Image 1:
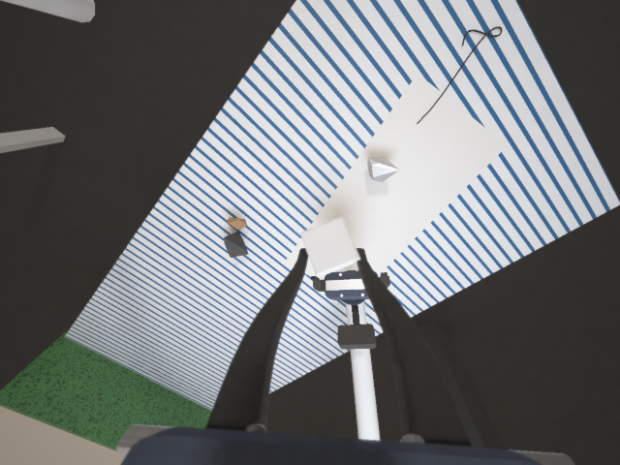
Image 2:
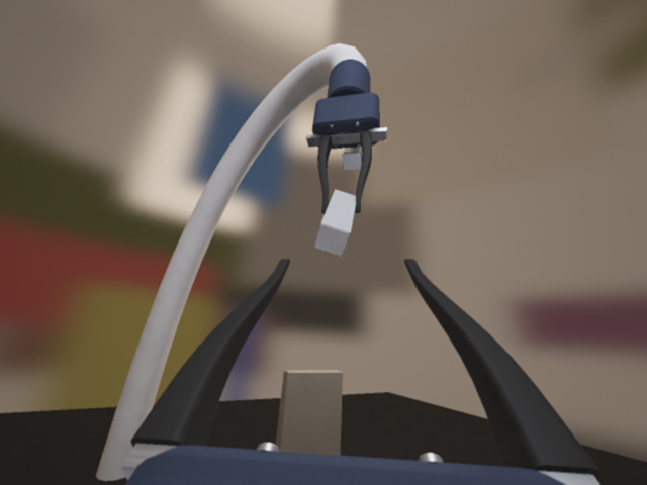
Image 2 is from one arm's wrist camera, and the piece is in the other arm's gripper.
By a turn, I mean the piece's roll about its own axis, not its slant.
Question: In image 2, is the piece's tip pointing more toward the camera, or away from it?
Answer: Toward
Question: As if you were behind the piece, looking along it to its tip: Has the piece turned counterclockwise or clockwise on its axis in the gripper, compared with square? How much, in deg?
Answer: Counterclockwise, 22°
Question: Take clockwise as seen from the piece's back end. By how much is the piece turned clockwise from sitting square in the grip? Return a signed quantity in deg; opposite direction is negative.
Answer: -22
